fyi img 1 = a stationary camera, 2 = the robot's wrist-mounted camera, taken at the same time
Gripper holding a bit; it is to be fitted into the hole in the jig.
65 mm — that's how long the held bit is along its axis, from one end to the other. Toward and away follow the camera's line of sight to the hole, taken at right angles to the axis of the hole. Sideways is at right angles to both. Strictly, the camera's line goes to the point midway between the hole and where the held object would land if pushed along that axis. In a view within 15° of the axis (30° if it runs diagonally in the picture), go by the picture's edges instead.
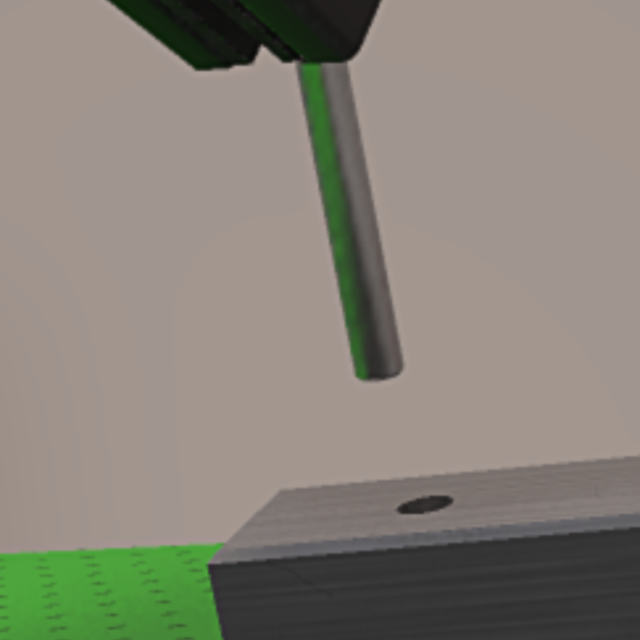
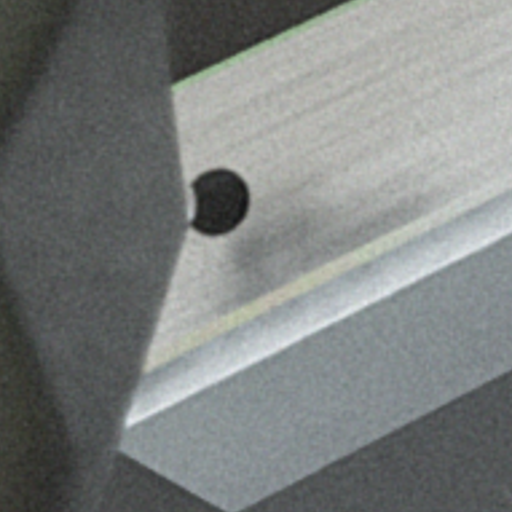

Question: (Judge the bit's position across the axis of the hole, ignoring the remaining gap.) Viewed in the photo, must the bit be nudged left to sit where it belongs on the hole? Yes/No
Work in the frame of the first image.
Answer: No

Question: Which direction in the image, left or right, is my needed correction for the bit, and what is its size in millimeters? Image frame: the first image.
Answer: Right, 1.8 mm

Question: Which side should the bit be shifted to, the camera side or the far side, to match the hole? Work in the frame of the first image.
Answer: The far side, 1.5 mm.

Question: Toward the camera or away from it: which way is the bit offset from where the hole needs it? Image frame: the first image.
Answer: Toward
